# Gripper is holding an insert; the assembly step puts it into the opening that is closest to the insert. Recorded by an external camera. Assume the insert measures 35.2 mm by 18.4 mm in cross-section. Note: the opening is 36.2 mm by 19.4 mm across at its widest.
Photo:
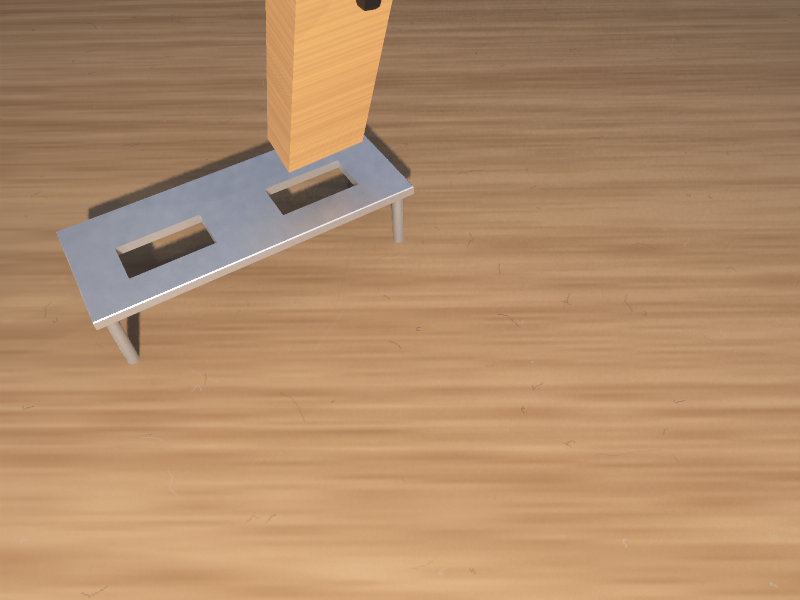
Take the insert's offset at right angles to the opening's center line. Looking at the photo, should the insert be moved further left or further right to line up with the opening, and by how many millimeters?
Further left, 5 mm

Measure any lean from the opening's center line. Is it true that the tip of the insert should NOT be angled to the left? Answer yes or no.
yes

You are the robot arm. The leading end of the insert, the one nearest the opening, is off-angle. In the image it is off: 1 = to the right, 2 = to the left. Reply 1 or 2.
2

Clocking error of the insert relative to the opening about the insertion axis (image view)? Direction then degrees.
CCW 2 deg

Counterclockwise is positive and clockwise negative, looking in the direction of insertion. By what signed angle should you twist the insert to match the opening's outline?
-2°

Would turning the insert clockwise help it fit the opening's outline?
Yes.

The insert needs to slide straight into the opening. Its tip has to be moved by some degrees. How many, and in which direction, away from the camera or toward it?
20 degrees, toward the camera.

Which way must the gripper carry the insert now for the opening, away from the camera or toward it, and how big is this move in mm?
Toward the camera, 7 mm.

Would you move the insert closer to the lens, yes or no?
Yes
